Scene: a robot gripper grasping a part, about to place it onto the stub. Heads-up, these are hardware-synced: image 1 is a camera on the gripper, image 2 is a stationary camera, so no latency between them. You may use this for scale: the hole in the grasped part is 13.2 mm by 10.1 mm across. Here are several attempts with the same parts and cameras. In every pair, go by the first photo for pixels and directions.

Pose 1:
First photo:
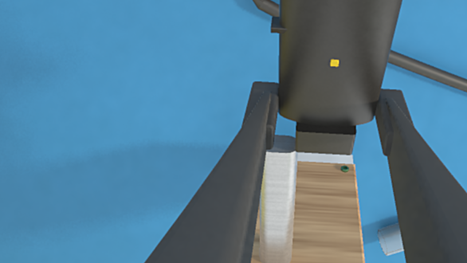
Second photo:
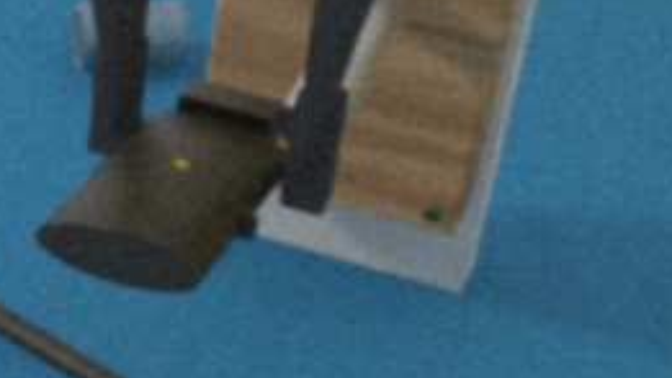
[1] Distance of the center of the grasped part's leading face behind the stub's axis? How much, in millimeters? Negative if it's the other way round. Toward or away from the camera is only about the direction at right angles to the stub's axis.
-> 2.3
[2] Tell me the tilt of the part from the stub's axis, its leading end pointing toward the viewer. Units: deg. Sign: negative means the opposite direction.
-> -14
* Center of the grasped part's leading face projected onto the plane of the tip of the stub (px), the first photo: (322, 141)

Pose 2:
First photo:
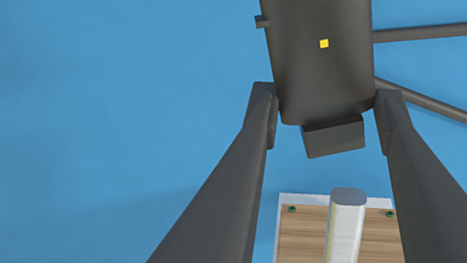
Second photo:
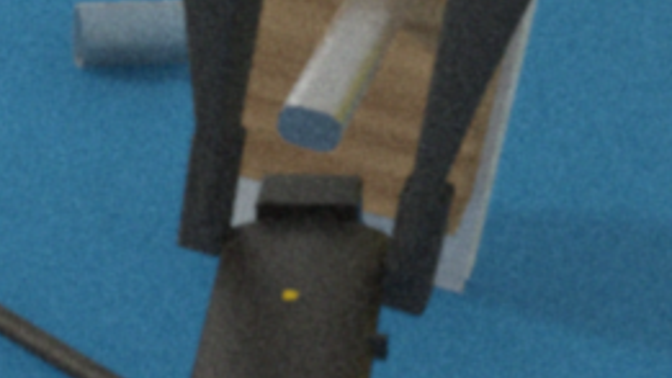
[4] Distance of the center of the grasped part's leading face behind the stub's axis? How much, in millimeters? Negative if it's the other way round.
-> 1.2
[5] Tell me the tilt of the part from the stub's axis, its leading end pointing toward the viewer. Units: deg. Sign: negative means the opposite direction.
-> -5
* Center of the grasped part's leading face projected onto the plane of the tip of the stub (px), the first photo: (326, 191)

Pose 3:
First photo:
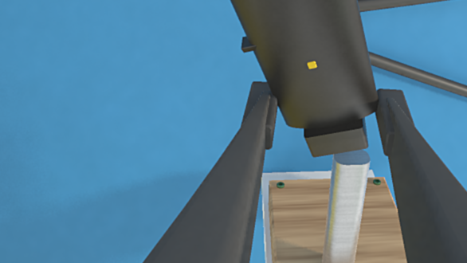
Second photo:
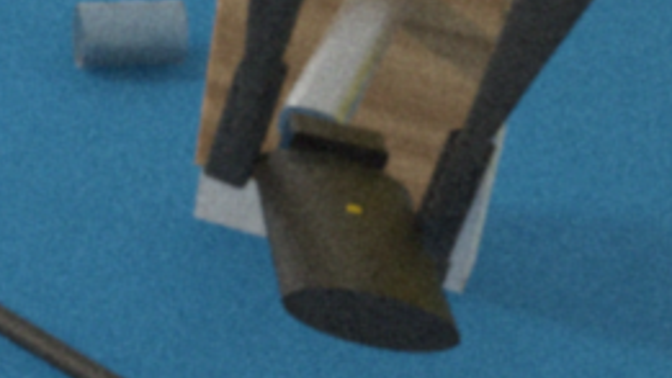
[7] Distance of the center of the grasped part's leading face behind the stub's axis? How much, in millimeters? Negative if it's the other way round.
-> -2.9
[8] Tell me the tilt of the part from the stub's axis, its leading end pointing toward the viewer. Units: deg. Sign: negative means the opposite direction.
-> -20
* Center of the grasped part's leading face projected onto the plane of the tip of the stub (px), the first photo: (336, 159)
